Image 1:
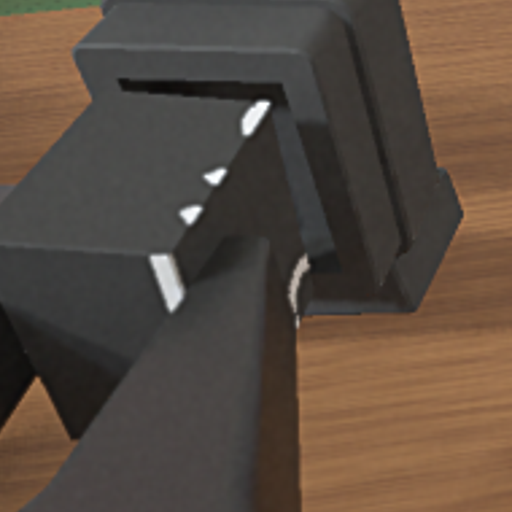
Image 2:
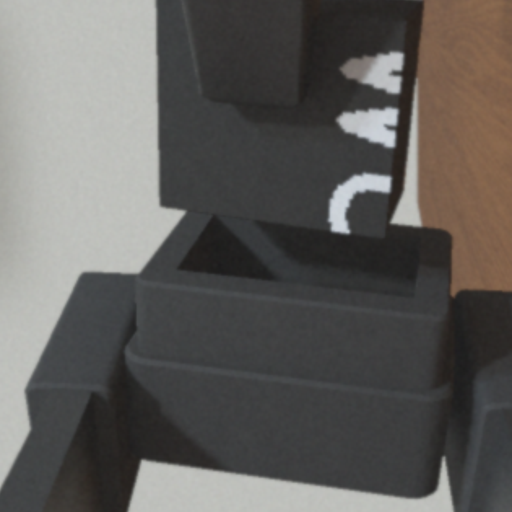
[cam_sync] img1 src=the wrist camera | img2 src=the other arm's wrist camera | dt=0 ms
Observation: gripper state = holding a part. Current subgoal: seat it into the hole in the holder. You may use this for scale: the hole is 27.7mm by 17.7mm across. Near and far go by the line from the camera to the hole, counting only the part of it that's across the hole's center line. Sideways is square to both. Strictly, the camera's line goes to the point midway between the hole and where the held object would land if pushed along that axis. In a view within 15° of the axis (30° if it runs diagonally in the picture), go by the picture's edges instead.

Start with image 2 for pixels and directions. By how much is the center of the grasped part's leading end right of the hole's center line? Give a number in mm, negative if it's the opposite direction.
-3
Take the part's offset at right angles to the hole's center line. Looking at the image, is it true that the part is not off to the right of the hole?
Yes
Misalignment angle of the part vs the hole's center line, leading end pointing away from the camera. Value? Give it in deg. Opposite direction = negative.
-1
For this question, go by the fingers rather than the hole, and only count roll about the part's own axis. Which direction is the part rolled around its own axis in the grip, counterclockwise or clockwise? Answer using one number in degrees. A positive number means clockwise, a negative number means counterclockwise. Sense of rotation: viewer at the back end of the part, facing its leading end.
4
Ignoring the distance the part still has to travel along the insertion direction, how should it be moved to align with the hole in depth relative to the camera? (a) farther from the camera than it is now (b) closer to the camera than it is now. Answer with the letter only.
b
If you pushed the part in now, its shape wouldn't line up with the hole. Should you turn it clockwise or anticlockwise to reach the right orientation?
Turn it anticlockwise.
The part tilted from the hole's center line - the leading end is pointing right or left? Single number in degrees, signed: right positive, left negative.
0
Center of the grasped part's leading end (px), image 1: (217,197)
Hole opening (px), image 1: (238,183)
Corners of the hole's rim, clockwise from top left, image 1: (116,78), (282,82), (343,273), (200,270)
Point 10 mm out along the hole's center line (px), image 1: (201,239)
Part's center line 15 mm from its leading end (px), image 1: (157,291)
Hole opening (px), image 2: (306,252)
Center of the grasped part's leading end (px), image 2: (287,200)
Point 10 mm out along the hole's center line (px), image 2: (310,175)
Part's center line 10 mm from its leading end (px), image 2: (291,119)
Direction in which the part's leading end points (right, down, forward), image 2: [-0.06, 0.90, 0.42]
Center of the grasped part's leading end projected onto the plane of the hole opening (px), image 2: (285,246)
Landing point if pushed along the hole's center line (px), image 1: (239,164)
